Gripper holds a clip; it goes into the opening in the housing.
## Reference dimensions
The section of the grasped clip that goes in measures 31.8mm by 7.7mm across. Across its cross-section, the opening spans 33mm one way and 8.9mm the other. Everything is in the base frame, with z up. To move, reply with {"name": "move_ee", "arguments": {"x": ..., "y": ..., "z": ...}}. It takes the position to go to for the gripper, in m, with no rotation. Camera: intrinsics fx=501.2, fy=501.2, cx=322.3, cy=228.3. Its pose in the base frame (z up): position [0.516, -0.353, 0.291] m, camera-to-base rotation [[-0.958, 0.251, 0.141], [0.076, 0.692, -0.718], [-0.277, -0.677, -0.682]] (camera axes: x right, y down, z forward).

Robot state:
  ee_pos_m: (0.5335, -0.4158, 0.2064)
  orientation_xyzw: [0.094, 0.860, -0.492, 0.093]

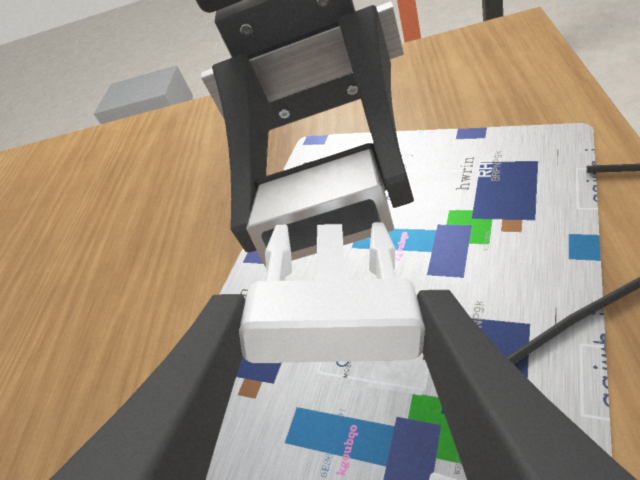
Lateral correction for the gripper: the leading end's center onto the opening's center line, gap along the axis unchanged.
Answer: {"name": "move_ee", "arguments": {"x": 0.5361, "y": -0.4158, "z": 0.2065}}

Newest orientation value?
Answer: [0.094, 0.860, -0.492, 0.093]
